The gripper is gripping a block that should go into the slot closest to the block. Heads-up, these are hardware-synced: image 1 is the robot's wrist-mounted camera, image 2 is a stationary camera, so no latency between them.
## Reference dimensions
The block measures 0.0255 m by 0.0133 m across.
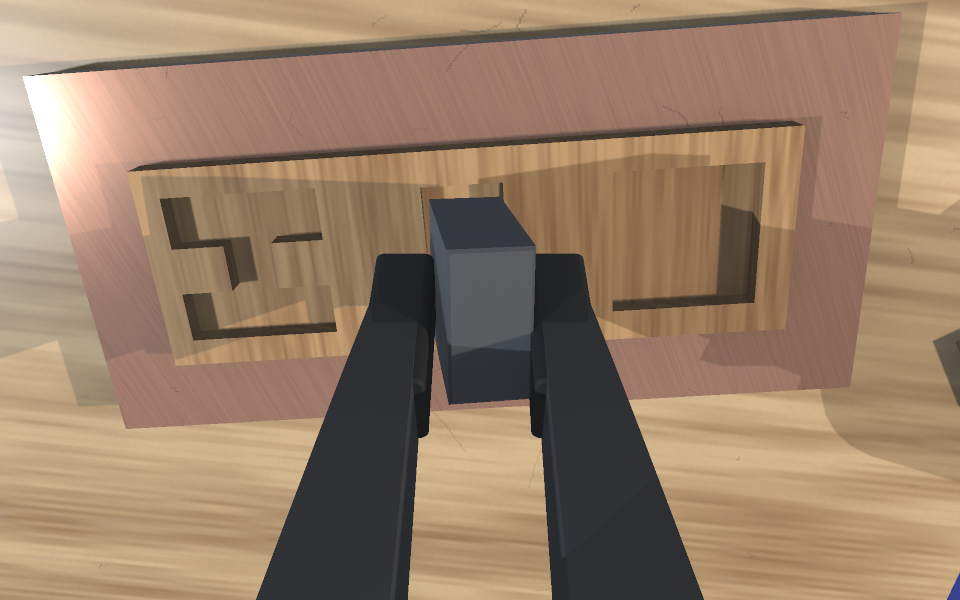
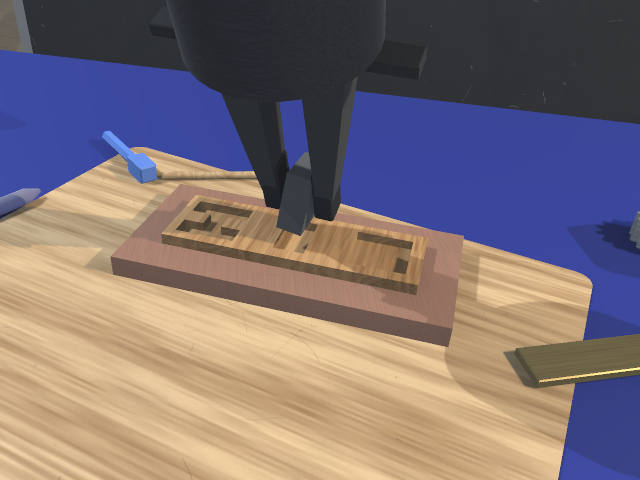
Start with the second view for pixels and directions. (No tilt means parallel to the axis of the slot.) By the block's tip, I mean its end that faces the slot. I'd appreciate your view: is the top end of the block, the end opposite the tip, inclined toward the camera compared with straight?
Yes
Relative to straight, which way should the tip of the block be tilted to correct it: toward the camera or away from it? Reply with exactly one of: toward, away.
toward
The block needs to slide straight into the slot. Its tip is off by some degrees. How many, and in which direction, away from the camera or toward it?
2 degrees, away from the camera.
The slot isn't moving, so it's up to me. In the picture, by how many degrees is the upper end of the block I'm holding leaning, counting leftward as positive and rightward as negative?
-8°
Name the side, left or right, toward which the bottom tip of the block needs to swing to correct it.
right
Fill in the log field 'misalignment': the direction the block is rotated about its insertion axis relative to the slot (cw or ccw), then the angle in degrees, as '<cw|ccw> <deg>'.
cw 4
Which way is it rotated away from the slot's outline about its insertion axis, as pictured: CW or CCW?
CW
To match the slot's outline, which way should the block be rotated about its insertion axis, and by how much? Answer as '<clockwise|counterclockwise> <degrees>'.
counterclockwise 4
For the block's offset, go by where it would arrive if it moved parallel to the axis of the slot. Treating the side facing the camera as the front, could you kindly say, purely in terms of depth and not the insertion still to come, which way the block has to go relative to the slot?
Toward the front
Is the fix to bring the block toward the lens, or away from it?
Toward the lens, 1 mm.
